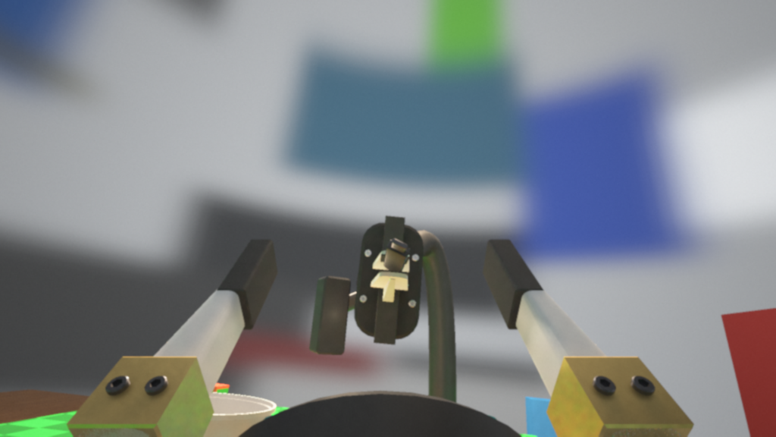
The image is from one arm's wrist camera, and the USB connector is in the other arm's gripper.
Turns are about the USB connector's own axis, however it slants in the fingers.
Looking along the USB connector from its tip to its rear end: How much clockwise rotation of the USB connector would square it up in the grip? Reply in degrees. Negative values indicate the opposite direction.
-22
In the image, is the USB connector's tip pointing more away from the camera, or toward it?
Toward
